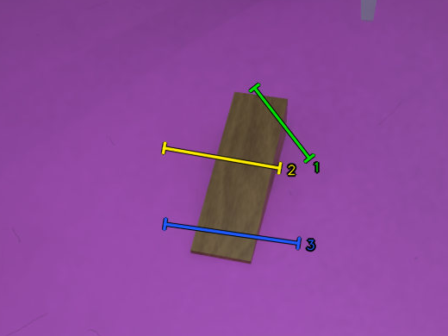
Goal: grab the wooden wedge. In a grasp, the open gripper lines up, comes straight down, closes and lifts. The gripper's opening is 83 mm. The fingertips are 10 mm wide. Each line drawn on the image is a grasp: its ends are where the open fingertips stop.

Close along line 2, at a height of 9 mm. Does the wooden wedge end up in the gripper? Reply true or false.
true
